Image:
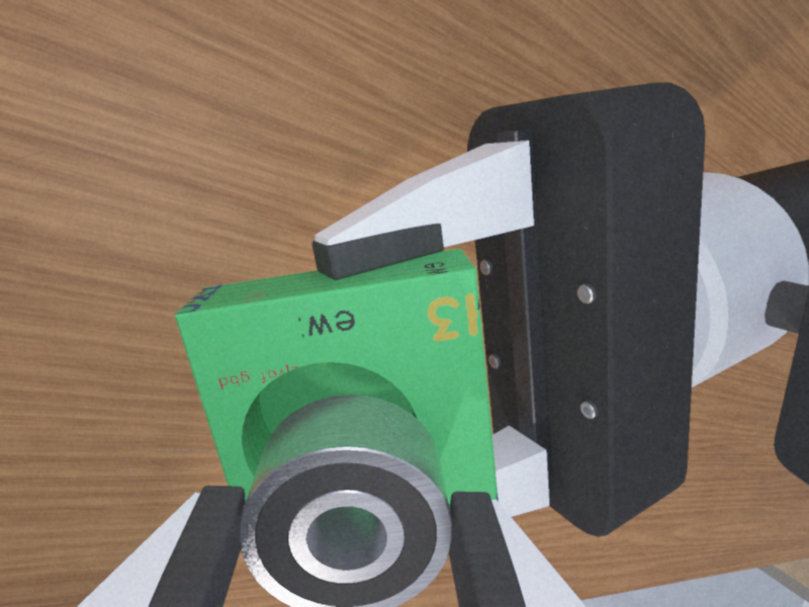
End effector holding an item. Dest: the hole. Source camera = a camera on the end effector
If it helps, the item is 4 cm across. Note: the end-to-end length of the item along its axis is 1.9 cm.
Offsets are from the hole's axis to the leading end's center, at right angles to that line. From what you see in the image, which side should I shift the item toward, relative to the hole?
The left
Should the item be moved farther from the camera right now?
No
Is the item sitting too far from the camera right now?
Yes
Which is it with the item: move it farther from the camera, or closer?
Move it closer to the camera, 4 mm.
